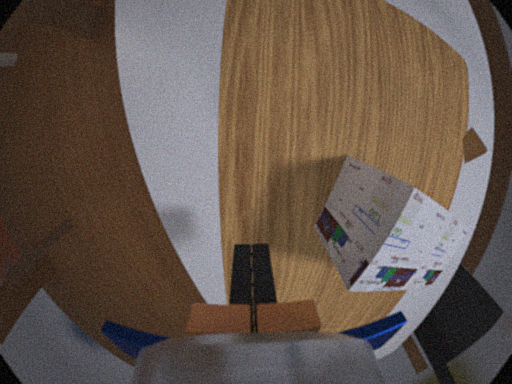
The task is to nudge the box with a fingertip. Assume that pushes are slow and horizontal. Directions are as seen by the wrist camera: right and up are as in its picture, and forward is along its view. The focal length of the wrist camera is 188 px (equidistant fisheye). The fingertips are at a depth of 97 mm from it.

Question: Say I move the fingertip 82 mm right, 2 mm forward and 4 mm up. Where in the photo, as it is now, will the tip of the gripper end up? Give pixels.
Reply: (380, 242)

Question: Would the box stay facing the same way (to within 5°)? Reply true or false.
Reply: true
